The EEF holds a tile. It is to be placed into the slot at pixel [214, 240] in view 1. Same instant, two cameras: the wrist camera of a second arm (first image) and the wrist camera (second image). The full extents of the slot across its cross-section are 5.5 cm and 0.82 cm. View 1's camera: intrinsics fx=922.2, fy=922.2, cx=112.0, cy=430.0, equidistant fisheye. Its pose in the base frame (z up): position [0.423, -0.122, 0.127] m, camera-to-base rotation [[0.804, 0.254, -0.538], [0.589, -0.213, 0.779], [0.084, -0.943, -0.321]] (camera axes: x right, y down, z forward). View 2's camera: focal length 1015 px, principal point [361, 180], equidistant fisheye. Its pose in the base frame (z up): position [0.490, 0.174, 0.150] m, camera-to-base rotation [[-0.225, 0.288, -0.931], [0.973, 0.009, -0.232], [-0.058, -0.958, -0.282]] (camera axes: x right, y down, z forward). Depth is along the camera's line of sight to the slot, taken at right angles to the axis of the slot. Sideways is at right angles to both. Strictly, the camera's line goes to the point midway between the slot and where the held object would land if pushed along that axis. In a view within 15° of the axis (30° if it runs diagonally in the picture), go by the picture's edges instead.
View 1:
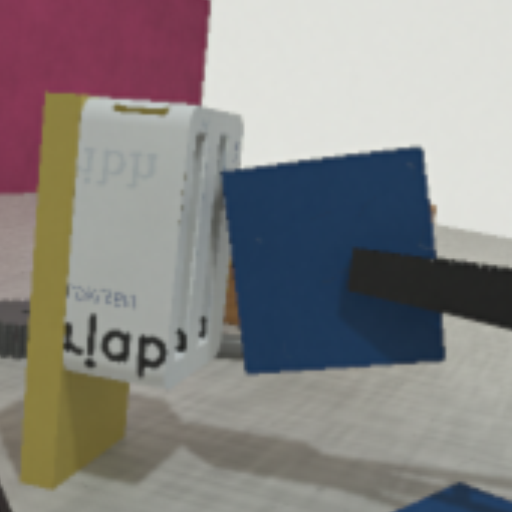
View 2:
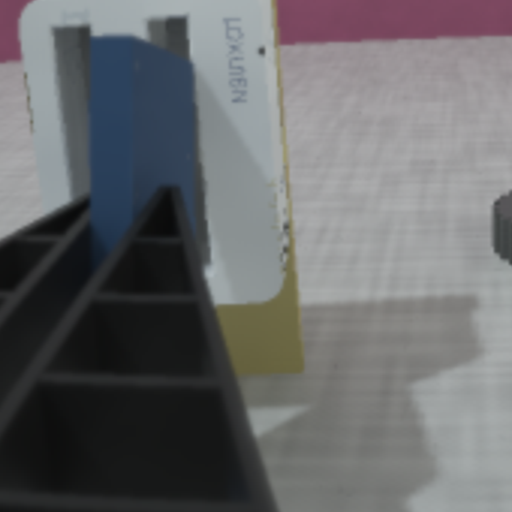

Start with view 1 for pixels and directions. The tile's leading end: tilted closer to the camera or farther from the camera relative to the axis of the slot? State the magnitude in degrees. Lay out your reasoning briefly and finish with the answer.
If it were straight, the tile would be seen about 76° from end-on
It's seen about 73° from end-on
Its back end leans 76 - 73 = 3° closer to the camera, so its leading end points farther from the camera
Answer: farther, 3°

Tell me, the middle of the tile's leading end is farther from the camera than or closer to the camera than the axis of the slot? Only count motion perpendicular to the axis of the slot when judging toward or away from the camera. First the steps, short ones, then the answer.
View 1: leading end at [236, 272], slot at [214, 240]
View 2: leading end at [178, 196], slot at [179, 151]
Let g be the gap along the axis, d the offset away from view 1's camera, and s the offset downward in view 1
s ≈ 7.5 mm
In view 1 it looks 7.0 mm out along the axis: 0.96 g + 0.26 d = 7.0
In view 2 it looks 4.5 mm across the axis (right is positive): 0.88 d + 0.48 s = 4.5
Solving: g = 7.0 mm, d = 1.0 mm
Answer: farther

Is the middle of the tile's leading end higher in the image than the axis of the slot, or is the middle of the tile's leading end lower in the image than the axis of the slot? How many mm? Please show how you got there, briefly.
Leading end at [236, 272], slot at [214, 240]
Gap along the axis ≈ 7.0 mm
Pushed straight in, it lands at [211, 268]
Its miss has a component of 28.4 px down in the image
Scale that way ≈ 3.77 px/mm
Offset = 28.4 / 3.77 = 7.5 mm
Answer: lower, 7.5 mm

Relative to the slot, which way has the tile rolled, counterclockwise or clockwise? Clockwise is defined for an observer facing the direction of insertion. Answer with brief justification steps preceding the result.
Across its leading end, its midline runs from [223, 172] to [248, 373]
Matched to the slot, that would run from [222, 172] to [250, 372]
So it's rolled about 3° clockwise
Answer: clockwise
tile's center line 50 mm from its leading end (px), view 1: [426, 254]
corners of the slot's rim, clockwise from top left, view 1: [220, 136], [228, 137], [207, 338], [198, 344]
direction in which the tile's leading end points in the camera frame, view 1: [-0.90, 0.05, 0.42]
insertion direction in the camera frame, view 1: [-0.92, -0.20, 0.33]
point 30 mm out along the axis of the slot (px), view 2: [153, 193]
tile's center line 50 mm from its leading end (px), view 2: [114, 210]
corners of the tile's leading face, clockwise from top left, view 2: [162, 64], [195, 63], [196, 327], [164, 326]
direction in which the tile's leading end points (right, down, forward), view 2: [0.02, -0.03, 1.00]
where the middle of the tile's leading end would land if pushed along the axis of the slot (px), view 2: [183, 186]
